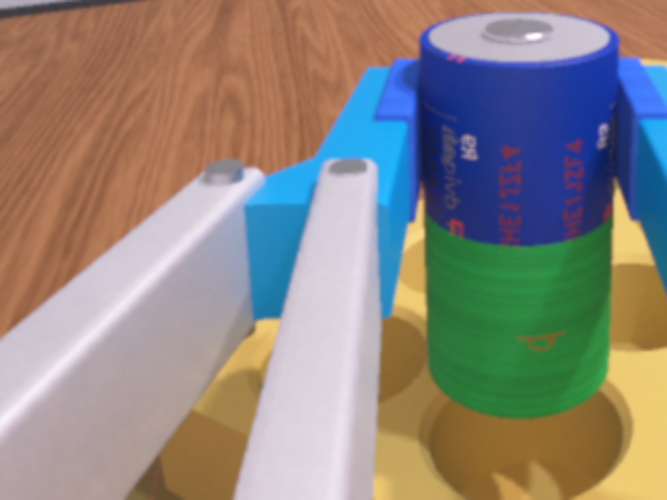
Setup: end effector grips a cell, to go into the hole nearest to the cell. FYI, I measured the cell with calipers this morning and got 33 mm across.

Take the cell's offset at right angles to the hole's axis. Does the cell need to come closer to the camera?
Yes.
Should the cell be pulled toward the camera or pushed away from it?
pulled
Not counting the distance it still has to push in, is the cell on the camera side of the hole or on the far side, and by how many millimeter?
On the far side, 8 mm.
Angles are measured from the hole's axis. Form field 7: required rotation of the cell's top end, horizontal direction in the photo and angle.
Left, 4.4°
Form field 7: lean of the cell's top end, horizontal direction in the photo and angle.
Right, 4.4°
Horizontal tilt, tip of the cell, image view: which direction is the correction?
Right
